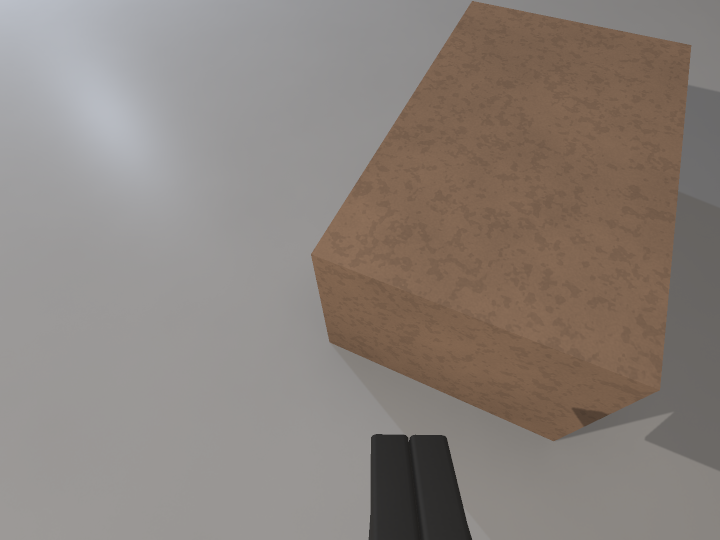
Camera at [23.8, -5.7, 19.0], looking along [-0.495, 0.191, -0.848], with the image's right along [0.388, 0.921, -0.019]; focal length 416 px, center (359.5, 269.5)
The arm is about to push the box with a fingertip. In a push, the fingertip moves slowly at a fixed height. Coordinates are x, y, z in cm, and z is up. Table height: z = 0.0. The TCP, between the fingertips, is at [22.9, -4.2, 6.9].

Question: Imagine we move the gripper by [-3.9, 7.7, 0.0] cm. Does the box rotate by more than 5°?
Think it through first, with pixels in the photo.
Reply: The push goes from [407, 466] to [559, 256].
In the photo, it goes mostly up.
The center of mass is at [508, 195]. Projected to the push's height, it's at [529, 144].
The push's line passes right of the center of mass.
Pushing up, right of the center of mass, turns it counterclockwise.
Answer: Yes
